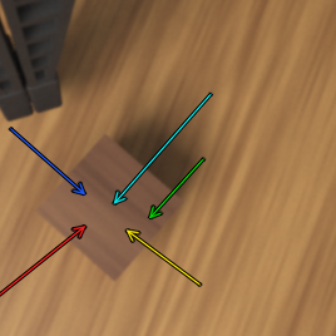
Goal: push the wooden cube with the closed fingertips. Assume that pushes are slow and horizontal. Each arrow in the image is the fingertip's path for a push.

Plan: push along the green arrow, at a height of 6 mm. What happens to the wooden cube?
It slides, and turns clockwise by about 35° (seen from above).
